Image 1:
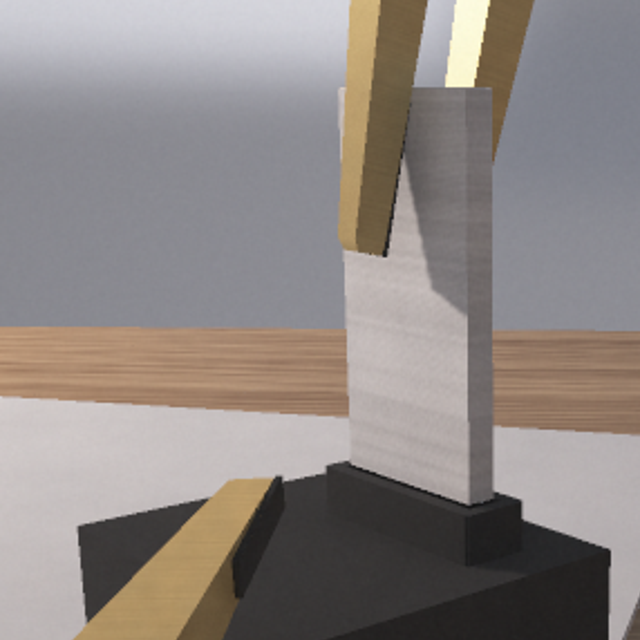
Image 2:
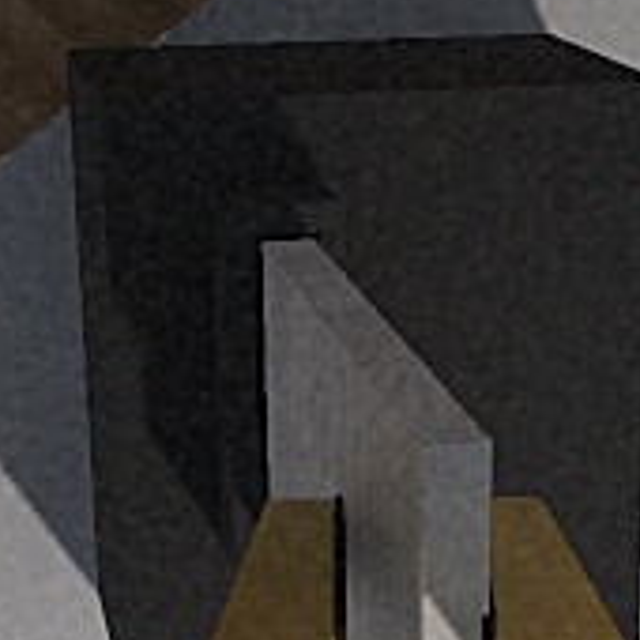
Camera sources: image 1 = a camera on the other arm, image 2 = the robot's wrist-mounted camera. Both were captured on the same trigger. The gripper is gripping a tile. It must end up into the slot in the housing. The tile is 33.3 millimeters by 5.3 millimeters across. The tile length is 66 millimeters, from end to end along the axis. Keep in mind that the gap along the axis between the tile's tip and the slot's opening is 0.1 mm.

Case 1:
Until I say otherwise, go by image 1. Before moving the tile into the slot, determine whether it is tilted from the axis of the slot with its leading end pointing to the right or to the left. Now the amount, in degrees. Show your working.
Leading end at x=418, y=481
50 mm back along its center line: x=413, y=187
If it were straight, that would be at x=413, y=187
The difference has a component of 0.0 px to the right
At about 6.16 px/mm, that's 0.0 / 6.16 = 0.0 mm
Its rear end leans asin(0.0 / 50) = 0° that way
Answer: 0°
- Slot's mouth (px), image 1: x=420, y=482
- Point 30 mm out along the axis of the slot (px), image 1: x=416, y=310
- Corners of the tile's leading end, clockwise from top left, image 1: x=350, y=465, x=374, y=460, x=493, y=499, x=468, y=506
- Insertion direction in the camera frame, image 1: [-0.01, 0.96, 0.27]
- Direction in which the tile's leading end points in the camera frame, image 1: [-0.01, 0.96, 0.27]
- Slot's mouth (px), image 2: x=289, y=395
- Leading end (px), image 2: x=290, y=396
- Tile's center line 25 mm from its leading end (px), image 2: x=340, y=475
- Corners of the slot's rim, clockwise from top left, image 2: x=258, y=238, x=313, y=235, x=318, y=542, x=266, y=547
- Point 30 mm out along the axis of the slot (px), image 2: x=350, y=492
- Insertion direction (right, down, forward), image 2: [-0.24, -0.34, 0.91]
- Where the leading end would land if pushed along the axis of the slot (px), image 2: x=290, y=396
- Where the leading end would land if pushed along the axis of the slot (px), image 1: x=418, y=482
